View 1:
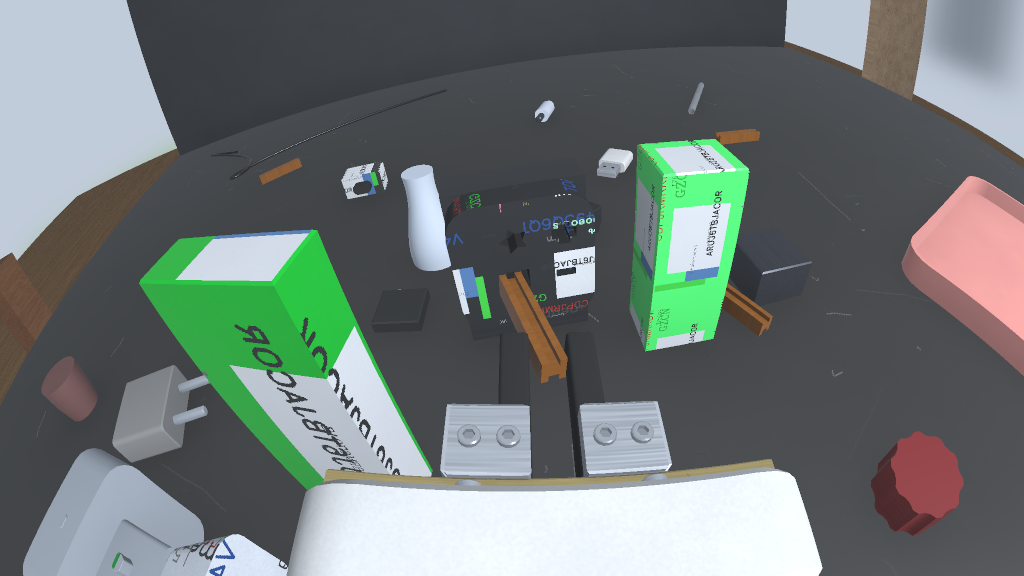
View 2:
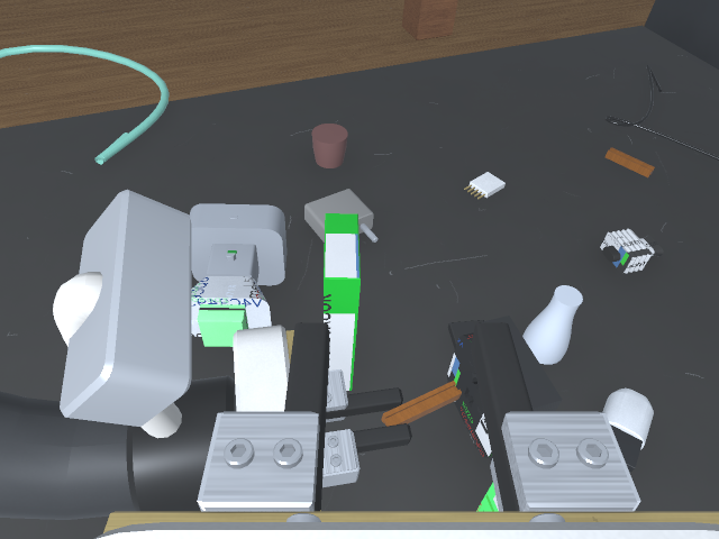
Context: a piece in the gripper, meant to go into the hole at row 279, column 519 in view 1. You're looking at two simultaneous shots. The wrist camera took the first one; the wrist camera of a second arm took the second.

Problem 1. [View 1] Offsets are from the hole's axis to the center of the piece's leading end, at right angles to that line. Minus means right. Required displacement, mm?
-3.1 mm
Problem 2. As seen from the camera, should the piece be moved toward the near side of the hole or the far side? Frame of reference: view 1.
far
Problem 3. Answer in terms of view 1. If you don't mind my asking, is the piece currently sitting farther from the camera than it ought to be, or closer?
closer
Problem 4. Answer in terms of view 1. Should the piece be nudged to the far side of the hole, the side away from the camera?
Yes
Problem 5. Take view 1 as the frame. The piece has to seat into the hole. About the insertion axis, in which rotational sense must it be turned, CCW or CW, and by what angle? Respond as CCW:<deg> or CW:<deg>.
CCW:7
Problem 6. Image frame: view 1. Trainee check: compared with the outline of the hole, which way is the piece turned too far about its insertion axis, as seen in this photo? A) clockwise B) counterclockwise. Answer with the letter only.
A
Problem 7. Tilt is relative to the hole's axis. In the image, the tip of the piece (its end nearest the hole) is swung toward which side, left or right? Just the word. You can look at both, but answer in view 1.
left
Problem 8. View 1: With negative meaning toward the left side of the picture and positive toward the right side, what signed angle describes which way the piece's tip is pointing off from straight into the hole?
-10°
